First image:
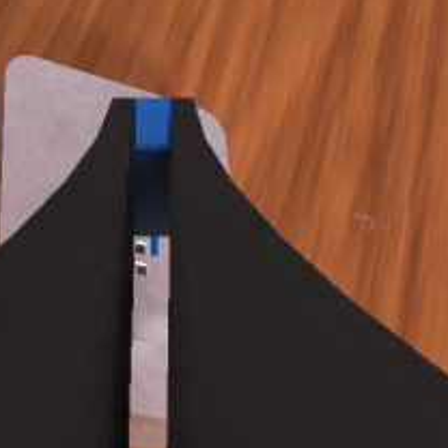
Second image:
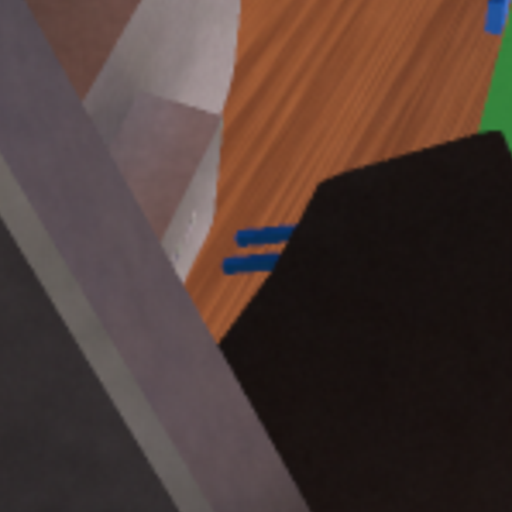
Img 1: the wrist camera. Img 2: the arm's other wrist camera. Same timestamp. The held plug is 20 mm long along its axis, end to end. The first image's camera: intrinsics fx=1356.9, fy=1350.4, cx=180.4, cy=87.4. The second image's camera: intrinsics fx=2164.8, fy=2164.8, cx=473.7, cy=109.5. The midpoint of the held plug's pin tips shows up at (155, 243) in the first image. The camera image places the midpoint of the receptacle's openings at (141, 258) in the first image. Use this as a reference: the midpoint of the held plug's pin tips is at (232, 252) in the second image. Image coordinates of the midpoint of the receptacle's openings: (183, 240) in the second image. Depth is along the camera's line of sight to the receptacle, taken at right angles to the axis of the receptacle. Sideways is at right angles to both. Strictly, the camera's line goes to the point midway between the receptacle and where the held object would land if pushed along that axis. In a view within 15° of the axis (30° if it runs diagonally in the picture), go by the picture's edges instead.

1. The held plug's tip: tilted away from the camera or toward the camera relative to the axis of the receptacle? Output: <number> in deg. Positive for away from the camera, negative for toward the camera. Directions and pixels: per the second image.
+23
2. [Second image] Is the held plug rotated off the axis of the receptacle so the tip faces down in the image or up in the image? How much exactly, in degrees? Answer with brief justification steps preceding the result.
Tip at (232, 252)
10 mm back along its center line: (374, 238)
If it were straight, that would be at (384, 299)
The difference has a component of 55.0 px up in the image
At about 16.41 px/mm, that's 55.0 / 16.41 = 3.4 mm
Its back end leans asin(3.4 / 10) = 20° that way, so its tip points down in the image
=> Down, 20 degrees
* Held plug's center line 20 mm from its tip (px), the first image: (152, 123)
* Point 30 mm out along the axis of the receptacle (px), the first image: (302, 101)
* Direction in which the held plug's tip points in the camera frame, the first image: [0.00, 0.64, 0.77]
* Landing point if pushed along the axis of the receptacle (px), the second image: (184, 237)
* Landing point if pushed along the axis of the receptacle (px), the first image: (140, 257)
